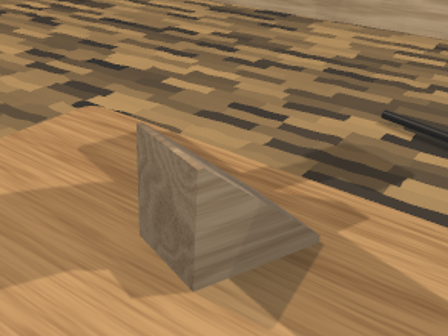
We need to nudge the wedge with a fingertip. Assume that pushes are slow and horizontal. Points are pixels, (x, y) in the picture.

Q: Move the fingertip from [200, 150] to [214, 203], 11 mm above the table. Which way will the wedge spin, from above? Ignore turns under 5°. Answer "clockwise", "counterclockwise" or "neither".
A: clockwise
